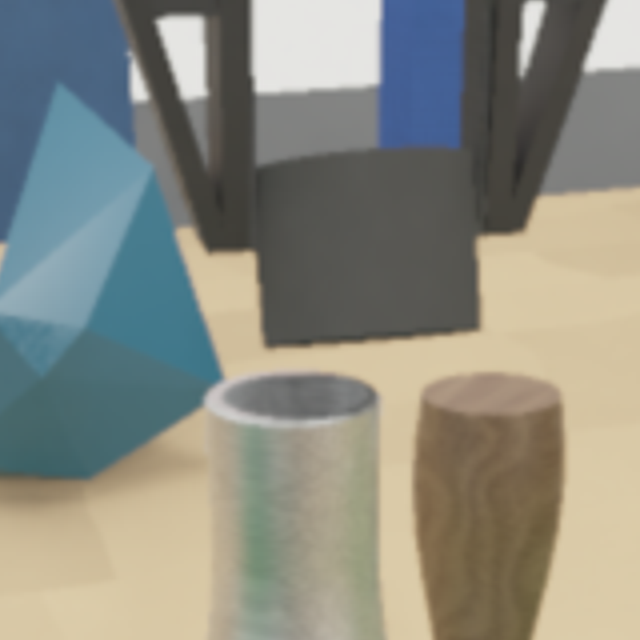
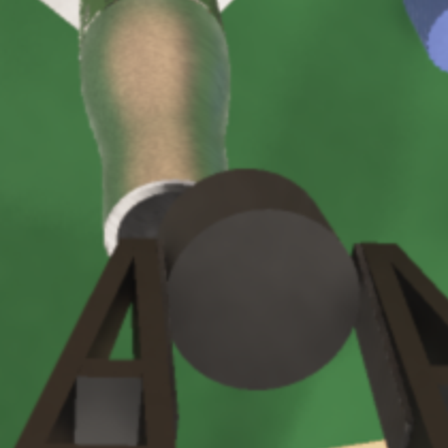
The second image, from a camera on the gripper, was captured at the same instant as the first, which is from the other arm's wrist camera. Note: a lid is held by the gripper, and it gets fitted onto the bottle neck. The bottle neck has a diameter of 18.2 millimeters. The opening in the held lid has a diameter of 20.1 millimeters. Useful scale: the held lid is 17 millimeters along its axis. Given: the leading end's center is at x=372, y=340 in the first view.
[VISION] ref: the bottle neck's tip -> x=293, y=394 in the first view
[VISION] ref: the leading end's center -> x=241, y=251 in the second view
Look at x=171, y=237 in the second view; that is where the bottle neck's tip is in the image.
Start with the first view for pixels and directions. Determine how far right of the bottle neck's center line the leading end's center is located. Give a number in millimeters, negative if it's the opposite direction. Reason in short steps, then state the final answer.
Leading end at x=372, y=340, bottle neck at x=293, y=394
Gap along the axis ≈ 4.7 mm
Pushed straight on, it lands at x=372, y=384
Its miss has a component of 79.0 px right
Scale that way ≈ 9.66 px/mm
Offset = 79.0 / 9.66 = 8.2 mm
So: 8.2
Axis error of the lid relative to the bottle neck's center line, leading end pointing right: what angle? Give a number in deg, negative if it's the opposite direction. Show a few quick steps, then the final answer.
Leading end at x=372, y=340
10 mm back along its center line: x=365, y=239
If it were straight, that would be at x=372, y=241
The difference has a component of 6.8 px left
At about 9.89 px/mm, that's 6.8 / 9.89 = 0.7 mm
Its rear end leans asin(0.7 / 10) = 4° that way, so its leading end points right
So: 4
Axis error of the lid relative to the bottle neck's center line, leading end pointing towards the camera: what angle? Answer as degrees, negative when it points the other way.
17
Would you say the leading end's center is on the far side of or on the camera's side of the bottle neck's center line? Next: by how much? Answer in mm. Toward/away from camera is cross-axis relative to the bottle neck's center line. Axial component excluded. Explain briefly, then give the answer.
The first view: leading end at x=372, y=340, bottle neck at x=293, y=394
The second view: leading end at x=241, y=251, bottle neck at x=171, y=237
Let g be the gap along the axis, d the offset away from the first view's camera, and s the offset to the right in the first view
s ≈ 8.2 mm
In the first view it looks 5.4 mm out along the axis: 0.95 g + 0.3 d - 0.01 s = 5.4
In the second view it looks 2.8 mm out along the axis: 0.6 g - 0.74 d + 0.3 s = 2.8
Solving: g = 4.7 mm, d = 3.4 mm
So: 3.4 mm to the far side
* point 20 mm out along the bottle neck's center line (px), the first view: x=290, y=195
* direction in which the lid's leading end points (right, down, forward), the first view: [0.08, 0.98, 0.21]
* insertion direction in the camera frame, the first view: [0.02, 0.87, 0.49]
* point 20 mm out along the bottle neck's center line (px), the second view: x=182, y=336
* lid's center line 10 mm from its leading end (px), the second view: x=252, y=279
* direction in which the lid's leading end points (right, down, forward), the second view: [0.01, -0.34, 0.94]
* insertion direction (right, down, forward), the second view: [0.01, -0.61, 0.79]
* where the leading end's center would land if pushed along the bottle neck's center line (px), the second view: x=237, y=230
